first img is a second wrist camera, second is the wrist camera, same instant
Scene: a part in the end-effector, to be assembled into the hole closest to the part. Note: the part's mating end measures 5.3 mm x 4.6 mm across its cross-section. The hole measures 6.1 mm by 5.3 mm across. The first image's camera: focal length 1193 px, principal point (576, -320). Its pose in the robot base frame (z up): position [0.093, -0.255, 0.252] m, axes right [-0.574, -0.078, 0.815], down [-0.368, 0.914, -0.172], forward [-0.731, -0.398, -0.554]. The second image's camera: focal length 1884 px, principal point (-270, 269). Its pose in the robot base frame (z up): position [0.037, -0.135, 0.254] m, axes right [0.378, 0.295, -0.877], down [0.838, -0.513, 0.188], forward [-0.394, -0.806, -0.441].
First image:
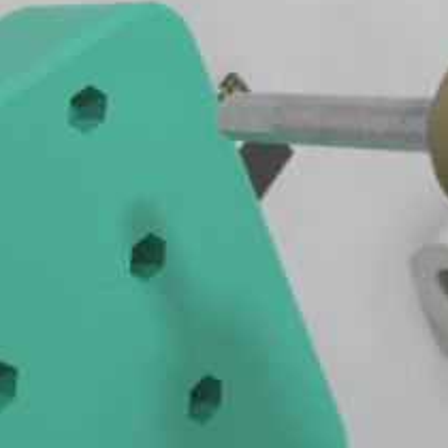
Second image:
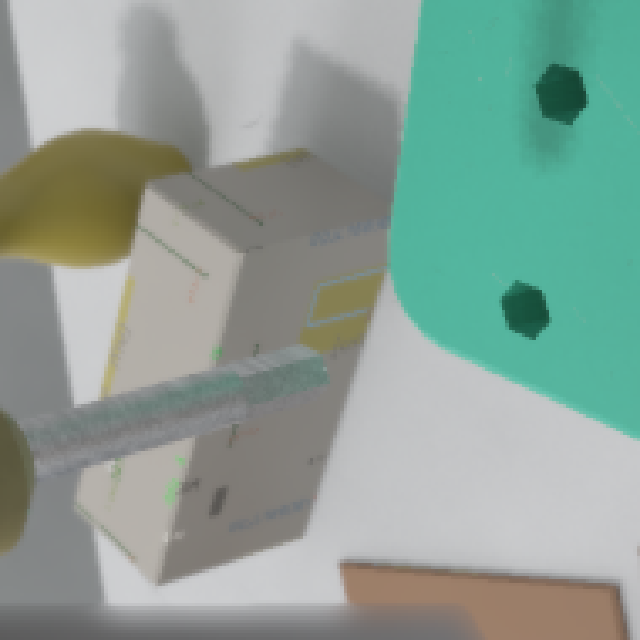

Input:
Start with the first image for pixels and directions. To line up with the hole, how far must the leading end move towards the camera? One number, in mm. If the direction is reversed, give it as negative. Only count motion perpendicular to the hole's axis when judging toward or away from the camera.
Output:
0.0
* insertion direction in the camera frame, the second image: [0.88, -0.19, 0.44]
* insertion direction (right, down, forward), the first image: [-0.81, 0.17, 0.55]
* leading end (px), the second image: (310, 371)
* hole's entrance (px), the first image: (88, 109)
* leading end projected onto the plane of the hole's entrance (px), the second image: (525, 310)
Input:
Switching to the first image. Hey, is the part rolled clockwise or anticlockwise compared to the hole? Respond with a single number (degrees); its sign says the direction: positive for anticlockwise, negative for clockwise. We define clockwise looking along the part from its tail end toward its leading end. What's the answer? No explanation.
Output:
0
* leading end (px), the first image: (230, 115)
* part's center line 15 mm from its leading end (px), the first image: (321, 120)
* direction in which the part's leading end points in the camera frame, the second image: [0.88, -0.19, 0.44]
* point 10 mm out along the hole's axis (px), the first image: (135, 111)
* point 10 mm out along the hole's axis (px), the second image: (451, 331)
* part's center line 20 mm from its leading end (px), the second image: (137, 420)
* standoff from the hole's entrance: 27.9 mm
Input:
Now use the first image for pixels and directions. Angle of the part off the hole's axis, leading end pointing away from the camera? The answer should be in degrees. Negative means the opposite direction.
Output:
0
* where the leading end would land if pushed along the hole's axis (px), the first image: (88, 109)
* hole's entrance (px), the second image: (525, 310)
